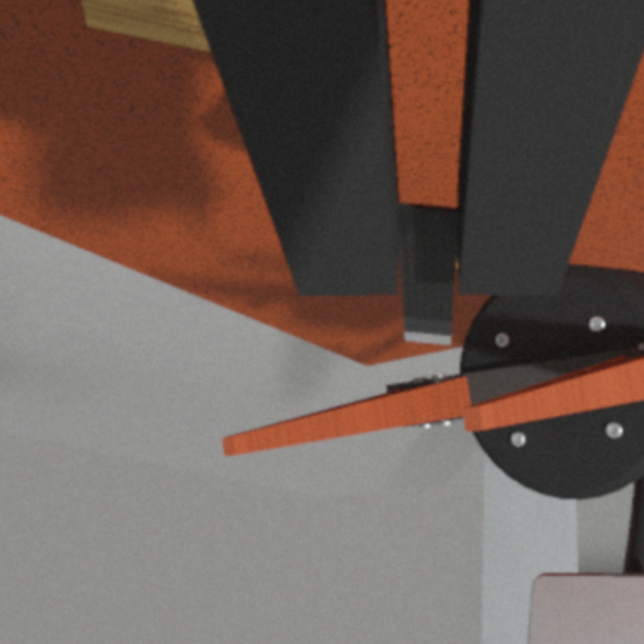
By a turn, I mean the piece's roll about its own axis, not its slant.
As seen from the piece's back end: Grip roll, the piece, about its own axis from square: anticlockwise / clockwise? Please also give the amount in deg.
Clockwise, 6.2°

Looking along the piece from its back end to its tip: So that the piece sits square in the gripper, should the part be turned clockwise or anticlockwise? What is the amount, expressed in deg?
Anticlockwise, 6.2°
